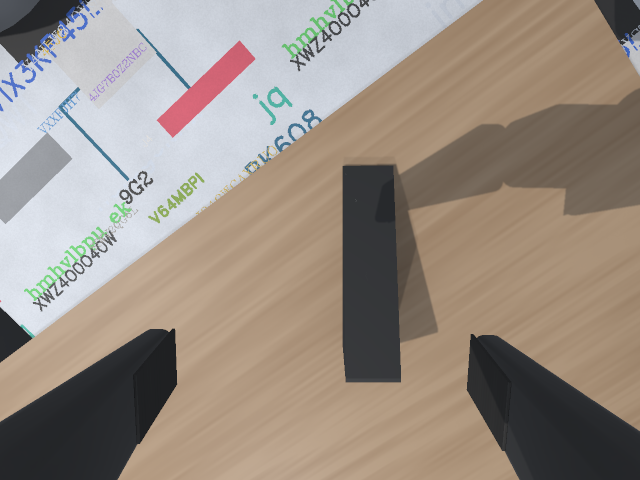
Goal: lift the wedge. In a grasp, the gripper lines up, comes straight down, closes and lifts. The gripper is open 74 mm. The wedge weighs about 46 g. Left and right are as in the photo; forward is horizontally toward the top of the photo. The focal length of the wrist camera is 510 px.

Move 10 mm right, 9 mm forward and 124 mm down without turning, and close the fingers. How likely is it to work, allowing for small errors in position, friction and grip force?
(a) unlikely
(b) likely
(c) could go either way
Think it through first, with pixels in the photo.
Open fingertips: [268, 237] and [419, 239]
Their height above the table: 6 mm
Way in: clear.
The fingers overlap it by 16 mm from their tips.
Width at the pads: 26 mm
Once gripped, the pads press on it head-on.
Weight: about 46 g
Center of mass: [368, 292], 24 mm horizontally from the middle of where it's gripped
The pads can hold that.
Answer: b

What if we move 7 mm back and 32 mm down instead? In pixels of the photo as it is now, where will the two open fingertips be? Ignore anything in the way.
[206, 335] and [439, 340]

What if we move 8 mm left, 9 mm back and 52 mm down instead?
[197, 321] and [405, 325]

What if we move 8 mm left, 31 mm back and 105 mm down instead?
[226, 328] and [385, 331]
